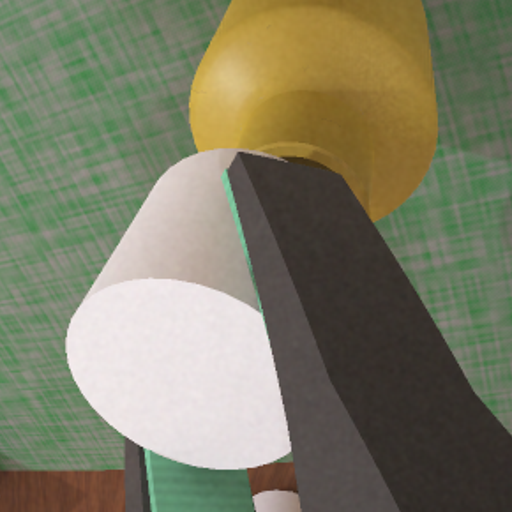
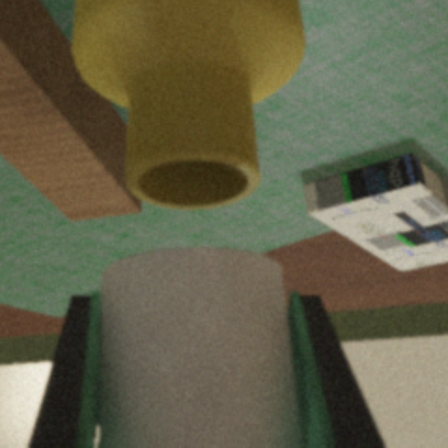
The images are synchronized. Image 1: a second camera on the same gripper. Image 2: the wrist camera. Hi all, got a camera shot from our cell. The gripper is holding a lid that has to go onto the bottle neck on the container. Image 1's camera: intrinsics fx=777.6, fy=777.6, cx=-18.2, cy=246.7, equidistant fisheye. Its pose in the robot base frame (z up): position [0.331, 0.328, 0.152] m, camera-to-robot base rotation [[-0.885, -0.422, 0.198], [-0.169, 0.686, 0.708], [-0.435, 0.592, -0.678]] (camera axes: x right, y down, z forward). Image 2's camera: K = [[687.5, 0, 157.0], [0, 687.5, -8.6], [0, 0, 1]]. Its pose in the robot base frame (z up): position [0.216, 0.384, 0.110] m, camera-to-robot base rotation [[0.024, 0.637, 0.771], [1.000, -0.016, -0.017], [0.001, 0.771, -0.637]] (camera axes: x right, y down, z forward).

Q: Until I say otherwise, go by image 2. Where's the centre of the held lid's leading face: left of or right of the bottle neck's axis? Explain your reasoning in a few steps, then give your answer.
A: Leading end at (191, 272), bottle neck at (192, 184)
Gap along the axis ≈ 11.5 mm
Pushed straight on, it lands at (188, 198)
Its miss has a component of 4.7 px left
Scale that way ≈ 6.43 px/mm
Offset = 4.7 / 6.43 = 0.7 mm
Answer: left
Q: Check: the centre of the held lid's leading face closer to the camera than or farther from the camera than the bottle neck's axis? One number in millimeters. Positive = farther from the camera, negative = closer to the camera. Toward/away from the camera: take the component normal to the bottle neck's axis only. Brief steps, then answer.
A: Image 2: leading end at (191, 272), bottle neck at (192, 184)
Image 1: leading end at (246, 243), bottle neck at (294, 211)
Let g be the gap along the axis, d the offset away from image 2's camera, and s the offset to the right in image 2
s ≈ -0.7 mm
In image 2 it looks 12.6 mm out along the axis: 0.91 g + 0.4 d = 12.6
In image 1 it looks -4.8 mm across the axis (right is positive): -0.97 d - 0.23 s = -4.8
Solving: g = 11.6 mm, d = 5.1 mm
Answer: 5.1
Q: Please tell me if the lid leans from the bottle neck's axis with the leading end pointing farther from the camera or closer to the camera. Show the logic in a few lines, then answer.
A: Leading end at (191, 272)
20 mm back along its center line: (199, 433)
If it were straight, that would be at (196, 432)
The difference has a component of 1.2 px farther from the camera
At about 1.1 px/mm, that's 1.2 / 1.1 = 1.1 mm
Its tail end leans asin(1.1 / 20) = 3° that way, so its leading end points closer to the camera
Answer: closer
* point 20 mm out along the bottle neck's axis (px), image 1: (270, 310)
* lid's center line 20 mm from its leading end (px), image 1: (198, 356)
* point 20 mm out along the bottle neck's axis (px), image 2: (198, 326)
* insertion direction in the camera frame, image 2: [0.00, -0.77, 0.64]
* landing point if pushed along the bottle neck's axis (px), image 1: (261, 191)
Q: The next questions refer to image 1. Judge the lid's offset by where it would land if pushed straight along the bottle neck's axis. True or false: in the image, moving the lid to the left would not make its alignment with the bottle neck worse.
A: False
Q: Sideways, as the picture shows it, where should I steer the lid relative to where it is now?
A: Further right
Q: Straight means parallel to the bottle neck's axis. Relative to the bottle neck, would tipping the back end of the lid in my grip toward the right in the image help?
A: Yes
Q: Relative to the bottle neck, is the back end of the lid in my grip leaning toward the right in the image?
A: No
